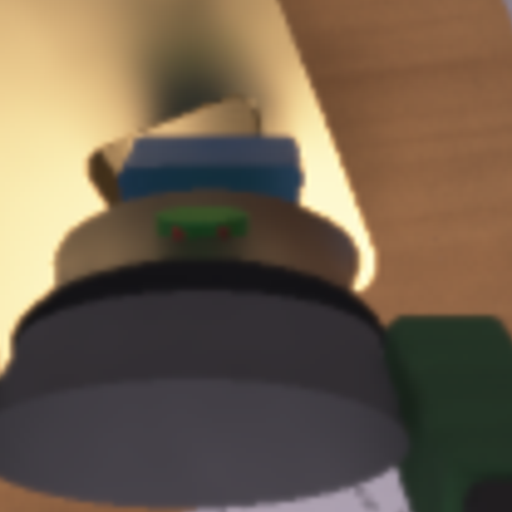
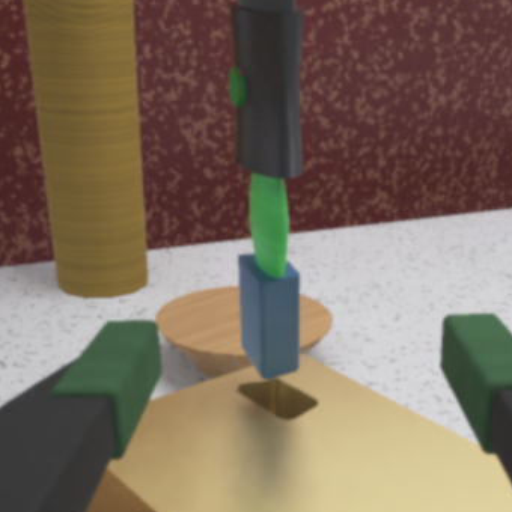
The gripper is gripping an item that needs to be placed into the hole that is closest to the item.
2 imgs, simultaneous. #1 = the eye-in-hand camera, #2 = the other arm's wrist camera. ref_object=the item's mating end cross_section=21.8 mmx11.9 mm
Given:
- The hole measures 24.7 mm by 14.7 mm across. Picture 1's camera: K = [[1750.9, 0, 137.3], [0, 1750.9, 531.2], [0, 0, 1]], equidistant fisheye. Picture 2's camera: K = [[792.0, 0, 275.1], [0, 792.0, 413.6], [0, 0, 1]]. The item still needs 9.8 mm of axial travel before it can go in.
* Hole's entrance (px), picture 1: (184, 172)
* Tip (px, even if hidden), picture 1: (216, 178)
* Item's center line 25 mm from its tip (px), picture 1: (212, 210)
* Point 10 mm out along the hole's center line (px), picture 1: (184, 187)
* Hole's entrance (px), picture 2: (278, 396)
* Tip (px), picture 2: (270, 360)
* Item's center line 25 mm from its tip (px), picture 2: (269, 278)
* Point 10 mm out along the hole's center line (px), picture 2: (279, 365)
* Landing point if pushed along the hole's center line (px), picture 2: (270, 390)
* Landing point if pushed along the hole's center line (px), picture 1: (214, 164)

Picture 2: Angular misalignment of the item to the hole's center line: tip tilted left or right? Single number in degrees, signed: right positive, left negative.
1.5

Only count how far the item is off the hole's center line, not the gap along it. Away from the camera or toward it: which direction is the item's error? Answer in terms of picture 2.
Away from the camera.

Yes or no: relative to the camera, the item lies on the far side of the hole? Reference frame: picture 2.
Yes

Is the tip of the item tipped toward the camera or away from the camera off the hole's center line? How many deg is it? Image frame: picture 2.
2.7° away

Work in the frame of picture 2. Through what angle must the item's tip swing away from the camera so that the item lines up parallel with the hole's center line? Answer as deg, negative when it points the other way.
-2.7

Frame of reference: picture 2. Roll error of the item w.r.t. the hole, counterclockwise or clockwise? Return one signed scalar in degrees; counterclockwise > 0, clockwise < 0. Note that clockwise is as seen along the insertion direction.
-20.3

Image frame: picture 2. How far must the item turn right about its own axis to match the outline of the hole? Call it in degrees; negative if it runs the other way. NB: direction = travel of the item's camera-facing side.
20.3

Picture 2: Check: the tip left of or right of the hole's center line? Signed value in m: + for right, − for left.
-0.0024

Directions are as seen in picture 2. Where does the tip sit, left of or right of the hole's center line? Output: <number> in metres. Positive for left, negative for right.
0.0024
